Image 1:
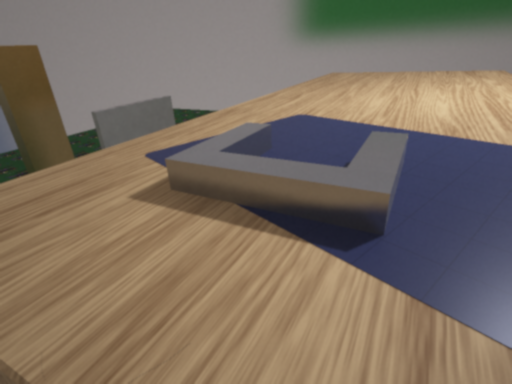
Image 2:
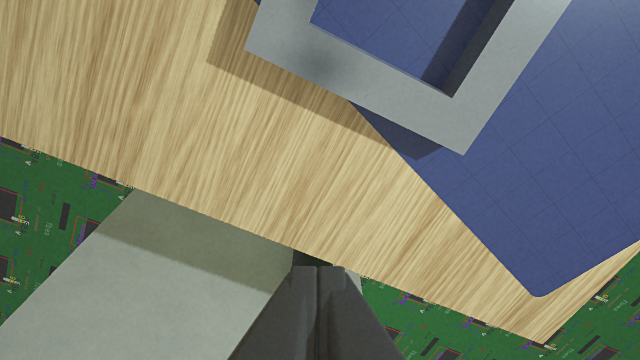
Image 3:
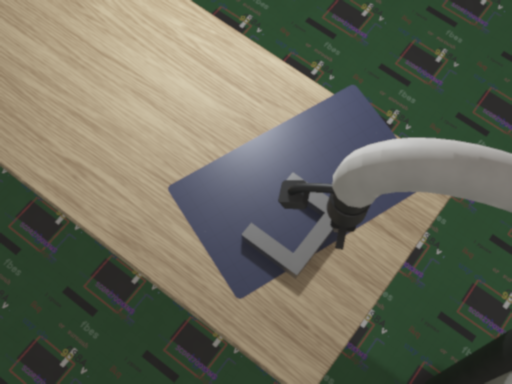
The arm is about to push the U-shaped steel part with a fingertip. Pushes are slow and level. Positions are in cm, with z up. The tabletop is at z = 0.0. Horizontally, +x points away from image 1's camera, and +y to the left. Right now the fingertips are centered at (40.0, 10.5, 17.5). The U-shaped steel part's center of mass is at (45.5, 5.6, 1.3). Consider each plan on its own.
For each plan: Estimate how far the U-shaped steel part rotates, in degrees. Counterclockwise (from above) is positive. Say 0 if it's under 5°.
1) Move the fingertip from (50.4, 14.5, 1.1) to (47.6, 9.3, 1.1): 0
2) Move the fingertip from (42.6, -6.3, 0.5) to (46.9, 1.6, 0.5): 16
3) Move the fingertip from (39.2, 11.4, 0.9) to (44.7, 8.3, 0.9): -10
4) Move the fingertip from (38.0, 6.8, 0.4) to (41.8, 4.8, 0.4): 13
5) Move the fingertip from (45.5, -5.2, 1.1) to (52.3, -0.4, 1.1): 32
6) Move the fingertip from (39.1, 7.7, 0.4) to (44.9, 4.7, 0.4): 20
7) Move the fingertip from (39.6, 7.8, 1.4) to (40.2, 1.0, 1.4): 15
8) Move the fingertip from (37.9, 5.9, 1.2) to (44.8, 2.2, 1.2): 30
